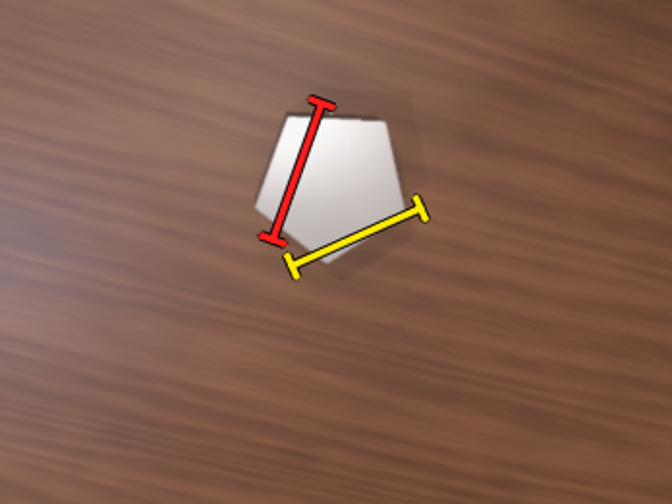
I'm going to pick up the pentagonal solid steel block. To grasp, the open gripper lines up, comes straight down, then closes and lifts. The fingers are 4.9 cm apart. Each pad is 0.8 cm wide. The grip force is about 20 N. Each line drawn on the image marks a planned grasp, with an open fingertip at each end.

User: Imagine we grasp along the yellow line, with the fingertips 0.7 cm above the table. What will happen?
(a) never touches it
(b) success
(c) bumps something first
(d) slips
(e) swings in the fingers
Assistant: d
